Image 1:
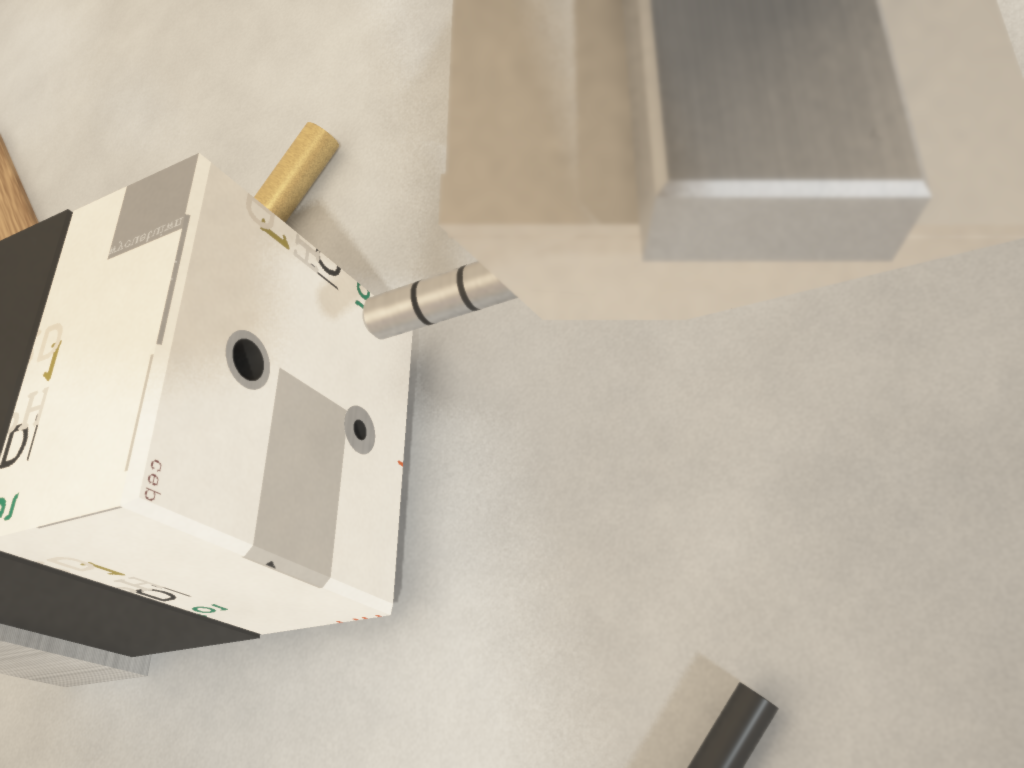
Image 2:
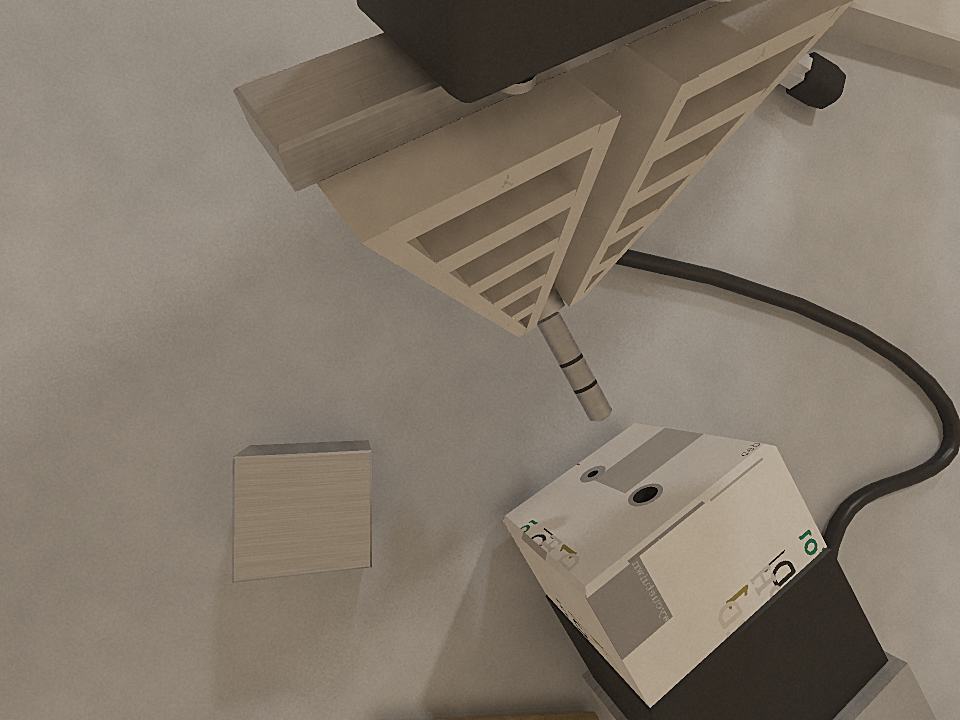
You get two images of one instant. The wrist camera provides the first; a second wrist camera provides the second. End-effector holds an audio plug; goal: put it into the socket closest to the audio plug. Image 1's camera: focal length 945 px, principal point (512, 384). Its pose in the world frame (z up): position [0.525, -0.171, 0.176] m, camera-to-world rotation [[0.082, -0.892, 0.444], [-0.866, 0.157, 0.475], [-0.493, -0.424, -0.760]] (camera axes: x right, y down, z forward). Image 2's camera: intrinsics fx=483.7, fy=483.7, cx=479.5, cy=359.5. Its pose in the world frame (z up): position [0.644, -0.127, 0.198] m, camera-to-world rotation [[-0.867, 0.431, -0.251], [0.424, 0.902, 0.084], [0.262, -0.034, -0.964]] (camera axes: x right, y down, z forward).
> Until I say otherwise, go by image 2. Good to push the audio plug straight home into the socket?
Yes. It's lined up and straight, so guide it straight in.
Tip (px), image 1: (371, 319)
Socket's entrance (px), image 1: (248, 359)
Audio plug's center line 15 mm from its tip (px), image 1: (459, 291)
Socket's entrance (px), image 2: (645, 494)
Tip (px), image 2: (602, 417)
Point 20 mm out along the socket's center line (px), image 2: (609, 429)
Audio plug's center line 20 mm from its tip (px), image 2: (565, 349)
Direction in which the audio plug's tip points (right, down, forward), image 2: [0.49, 0.86, 0.10]
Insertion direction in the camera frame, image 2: [0.49, 0.86, 0.10]
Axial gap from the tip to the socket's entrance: 23.8 mm
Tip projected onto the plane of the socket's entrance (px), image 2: (645, 494)
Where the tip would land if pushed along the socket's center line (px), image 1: (248, 359)
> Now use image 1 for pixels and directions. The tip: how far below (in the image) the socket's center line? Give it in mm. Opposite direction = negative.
0.0
